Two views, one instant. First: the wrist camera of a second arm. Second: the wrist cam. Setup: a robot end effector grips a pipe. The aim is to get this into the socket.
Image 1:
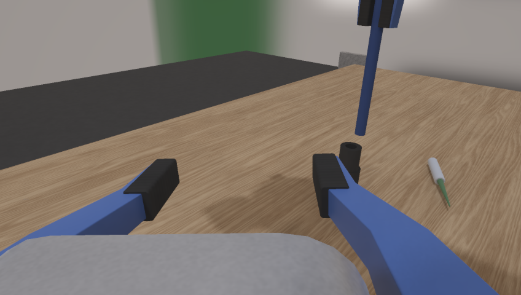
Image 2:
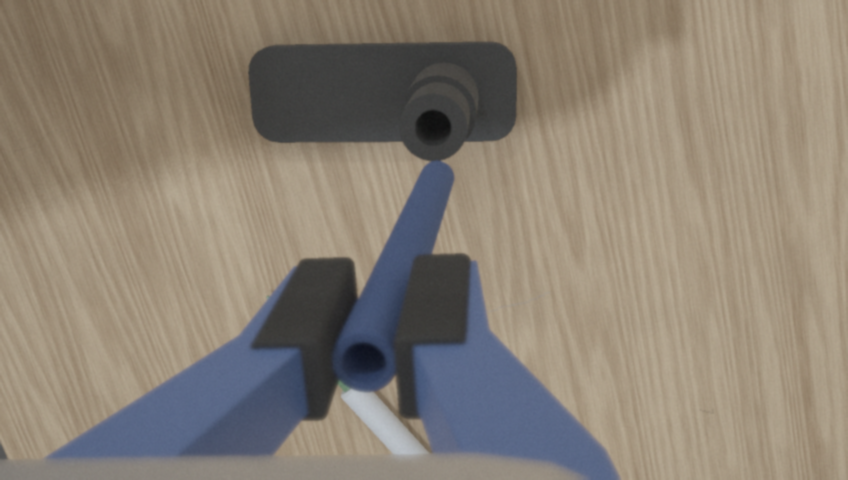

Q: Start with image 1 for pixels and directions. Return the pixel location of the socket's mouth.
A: x=351, y=146

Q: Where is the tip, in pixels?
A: x=359, y=133

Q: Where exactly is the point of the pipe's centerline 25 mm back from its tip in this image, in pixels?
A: x=364, y=108

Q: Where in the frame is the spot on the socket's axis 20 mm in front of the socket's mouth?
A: x=354, y=125

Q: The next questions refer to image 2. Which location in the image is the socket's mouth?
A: x=433, y=128

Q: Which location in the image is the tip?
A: x=437, y=177

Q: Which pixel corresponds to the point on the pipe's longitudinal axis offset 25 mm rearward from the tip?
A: x=428, y=199

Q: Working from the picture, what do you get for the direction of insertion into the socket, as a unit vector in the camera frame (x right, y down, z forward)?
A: [0.08, -0.32, 0.95]

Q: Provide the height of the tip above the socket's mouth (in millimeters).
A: 9.1

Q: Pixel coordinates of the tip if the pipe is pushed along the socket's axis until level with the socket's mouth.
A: x=439, y=169

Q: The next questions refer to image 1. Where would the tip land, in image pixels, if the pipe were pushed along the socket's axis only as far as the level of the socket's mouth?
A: x=358, y=142

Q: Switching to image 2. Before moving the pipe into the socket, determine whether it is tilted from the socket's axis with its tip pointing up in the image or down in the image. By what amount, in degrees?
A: 2° down

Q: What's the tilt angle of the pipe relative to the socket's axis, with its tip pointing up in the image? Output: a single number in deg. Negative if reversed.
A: -2

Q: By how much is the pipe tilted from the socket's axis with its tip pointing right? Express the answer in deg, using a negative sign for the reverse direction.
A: 1

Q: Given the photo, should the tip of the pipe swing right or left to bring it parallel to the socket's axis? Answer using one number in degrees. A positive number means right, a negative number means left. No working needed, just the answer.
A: -1

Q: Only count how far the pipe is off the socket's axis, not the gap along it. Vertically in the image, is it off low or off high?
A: Low

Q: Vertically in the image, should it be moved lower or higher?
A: Higher
